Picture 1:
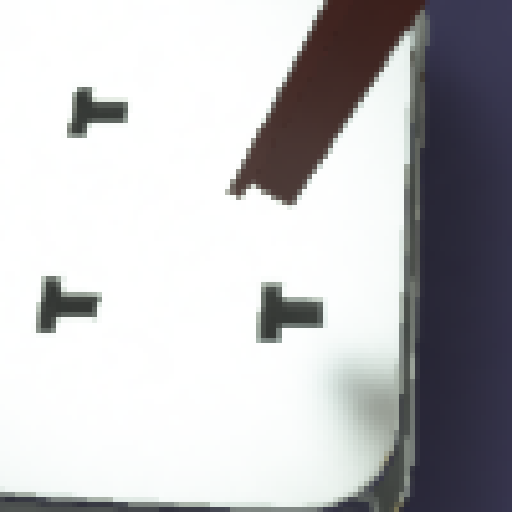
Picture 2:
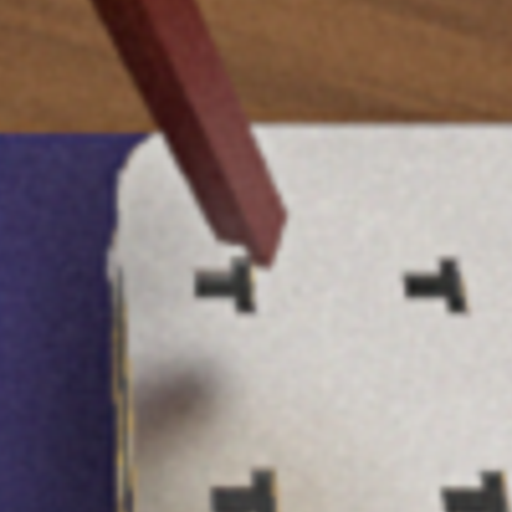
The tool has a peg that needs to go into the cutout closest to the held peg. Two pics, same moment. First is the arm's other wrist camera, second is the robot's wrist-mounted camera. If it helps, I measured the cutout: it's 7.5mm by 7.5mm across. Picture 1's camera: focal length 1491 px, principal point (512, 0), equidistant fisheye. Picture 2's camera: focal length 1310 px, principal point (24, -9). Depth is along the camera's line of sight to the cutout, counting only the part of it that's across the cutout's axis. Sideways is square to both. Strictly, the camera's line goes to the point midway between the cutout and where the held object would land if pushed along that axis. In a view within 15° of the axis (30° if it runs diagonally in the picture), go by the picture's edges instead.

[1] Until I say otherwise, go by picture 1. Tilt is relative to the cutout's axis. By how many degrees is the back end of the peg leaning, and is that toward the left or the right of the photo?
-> 18°, toward the right.

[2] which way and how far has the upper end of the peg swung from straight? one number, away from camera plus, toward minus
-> -12°

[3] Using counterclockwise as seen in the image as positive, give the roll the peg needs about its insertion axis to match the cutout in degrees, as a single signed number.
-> 22

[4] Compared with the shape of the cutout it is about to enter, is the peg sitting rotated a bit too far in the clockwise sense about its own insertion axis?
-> Yes

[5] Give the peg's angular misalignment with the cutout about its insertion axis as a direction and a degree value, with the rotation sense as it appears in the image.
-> clockwise 22 deg

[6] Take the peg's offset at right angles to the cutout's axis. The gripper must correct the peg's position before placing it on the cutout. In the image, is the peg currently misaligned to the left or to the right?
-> To the right

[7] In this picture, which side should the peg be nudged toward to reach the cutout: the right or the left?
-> It should be nudged toward the left.

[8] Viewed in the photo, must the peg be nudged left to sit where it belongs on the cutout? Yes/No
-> Yes

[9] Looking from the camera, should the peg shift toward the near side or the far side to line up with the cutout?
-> Near side

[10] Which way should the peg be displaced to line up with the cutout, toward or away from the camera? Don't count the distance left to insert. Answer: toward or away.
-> toward

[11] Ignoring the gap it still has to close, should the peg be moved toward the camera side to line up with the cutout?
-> Yes
